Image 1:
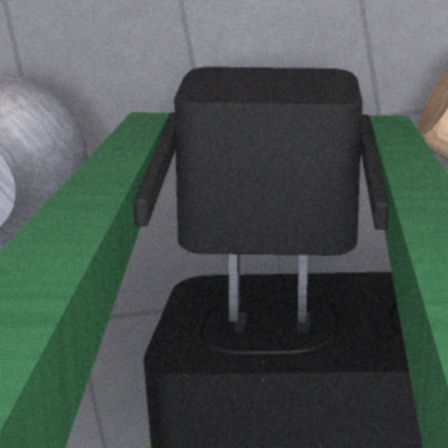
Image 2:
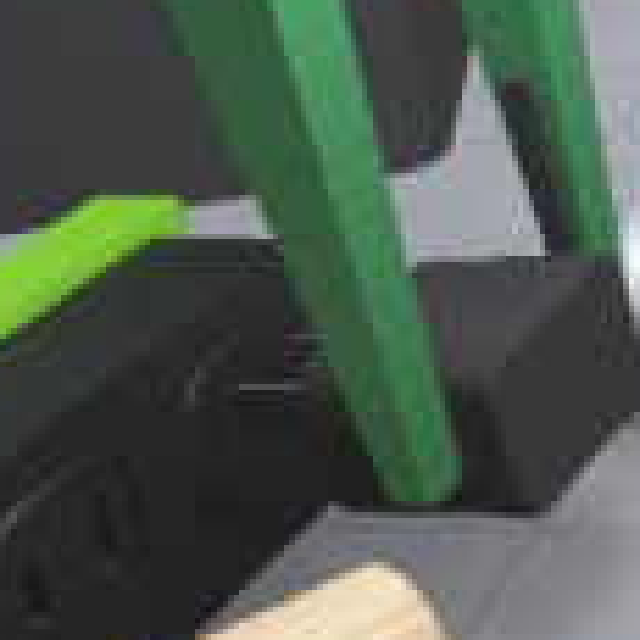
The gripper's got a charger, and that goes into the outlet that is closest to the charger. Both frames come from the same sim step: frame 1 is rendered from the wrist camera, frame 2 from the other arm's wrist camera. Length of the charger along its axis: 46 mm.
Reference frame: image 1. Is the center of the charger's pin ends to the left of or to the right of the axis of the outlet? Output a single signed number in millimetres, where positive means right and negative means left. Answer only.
-0.3

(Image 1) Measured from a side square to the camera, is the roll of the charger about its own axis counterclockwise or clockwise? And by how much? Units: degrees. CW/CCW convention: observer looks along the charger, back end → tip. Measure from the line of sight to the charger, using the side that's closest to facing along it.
2° clockwise

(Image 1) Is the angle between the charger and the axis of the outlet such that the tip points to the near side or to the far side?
Far side

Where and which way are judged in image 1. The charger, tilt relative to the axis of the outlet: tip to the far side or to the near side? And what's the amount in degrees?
5° to the far side

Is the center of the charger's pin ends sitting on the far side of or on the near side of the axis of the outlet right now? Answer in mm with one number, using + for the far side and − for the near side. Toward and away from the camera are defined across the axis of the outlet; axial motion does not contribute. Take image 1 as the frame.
-4.7

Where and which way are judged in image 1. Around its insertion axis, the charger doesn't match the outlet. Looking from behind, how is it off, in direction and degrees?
Counter-clockwise by 3°

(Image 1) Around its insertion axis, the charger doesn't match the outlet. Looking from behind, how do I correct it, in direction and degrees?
Clockwise by 3°

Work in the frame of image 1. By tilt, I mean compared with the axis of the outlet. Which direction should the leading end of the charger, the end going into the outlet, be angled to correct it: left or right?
right

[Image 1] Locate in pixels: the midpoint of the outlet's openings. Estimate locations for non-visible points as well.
[270, 322]

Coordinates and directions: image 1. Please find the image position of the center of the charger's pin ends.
[268, 313]

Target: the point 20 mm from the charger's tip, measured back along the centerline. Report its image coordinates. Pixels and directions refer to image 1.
[268, 217]

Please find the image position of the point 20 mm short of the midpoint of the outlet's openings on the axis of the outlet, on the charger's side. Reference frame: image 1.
[264, 225]

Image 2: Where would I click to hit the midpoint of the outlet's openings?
[249, 414]

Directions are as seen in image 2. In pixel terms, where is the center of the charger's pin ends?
[270, 383]

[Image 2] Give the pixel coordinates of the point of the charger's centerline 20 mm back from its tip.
[398, 382]

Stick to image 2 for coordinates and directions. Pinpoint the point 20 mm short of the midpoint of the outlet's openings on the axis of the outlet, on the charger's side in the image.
[384, 421]

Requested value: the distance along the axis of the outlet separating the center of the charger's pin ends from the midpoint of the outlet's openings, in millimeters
4.5

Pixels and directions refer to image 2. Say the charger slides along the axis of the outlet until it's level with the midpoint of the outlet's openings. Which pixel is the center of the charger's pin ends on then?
[241, 382]

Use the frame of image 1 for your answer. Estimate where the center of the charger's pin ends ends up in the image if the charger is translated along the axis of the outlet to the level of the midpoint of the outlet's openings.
[269, 335]
